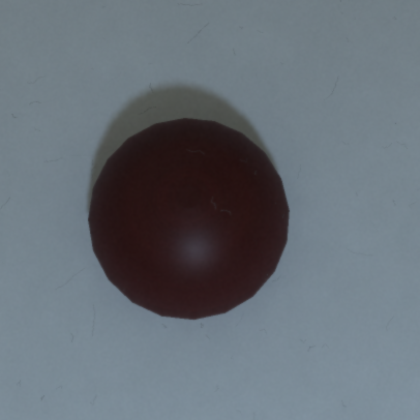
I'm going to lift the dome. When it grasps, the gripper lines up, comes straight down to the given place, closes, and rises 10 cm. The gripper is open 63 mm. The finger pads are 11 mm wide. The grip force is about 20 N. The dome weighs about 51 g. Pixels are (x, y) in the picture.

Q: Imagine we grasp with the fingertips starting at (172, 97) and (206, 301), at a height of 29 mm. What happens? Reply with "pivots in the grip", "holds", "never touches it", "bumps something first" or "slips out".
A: slips out
